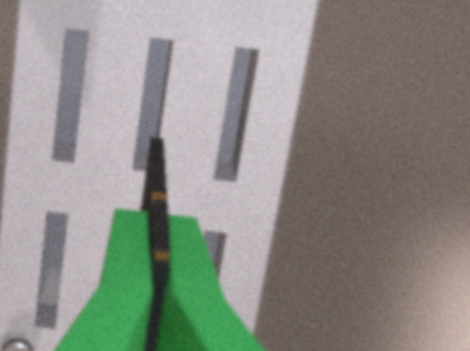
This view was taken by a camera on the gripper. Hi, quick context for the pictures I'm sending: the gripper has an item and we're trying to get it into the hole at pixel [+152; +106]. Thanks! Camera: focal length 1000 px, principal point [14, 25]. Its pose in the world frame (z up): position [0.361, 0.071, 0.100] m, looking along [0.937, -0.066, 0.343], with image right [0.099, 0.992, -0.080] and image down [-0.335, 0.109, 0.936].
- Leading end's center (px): [147, 203]
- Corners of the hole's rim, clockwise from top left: [150, 37], [174, 39], [154, 172], [131, 170]
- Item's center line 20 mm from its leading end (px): [149, 276]
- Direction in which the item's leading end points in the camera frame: [0.11, -0.34, 0.93]
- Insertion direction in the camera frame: [0.10, -0.34, 0.94]
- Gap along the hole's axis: 21.9 mm
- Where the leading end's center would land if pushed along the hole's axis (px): [144, 142]
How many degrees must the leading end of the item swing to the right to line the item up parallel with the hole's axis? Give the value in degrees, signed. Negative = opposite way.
-1
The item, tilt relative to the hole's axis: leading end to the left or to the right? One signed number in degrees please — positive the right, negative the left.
1
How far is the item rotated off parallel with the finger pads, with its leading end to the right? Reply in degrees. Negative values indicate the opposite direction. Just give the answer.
1
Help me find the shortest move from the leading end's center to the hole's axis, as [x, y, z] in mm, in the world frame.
[0.0, 0.5, -7.2]
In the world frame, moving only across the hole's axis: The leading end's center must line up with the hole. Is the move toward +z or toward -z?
-z
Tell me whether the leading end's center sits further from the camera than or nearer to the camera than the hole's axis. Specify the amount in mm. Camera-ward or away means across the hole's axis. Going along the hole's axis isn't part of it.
7.0 mm further
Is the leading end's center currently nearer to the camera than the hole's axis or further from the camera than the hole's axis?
Further
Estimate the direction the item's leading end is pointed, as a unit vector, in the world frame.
[1.00, 0.01, -0.01]
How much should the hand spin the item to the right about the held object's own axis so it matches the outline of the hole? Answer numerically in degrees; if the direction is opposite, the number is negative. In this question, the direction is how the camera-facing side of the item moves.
0
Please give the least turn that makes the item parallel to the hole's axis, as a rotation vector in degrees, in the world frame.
[0, -1, -1]
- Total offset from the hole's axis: 7.3 mm
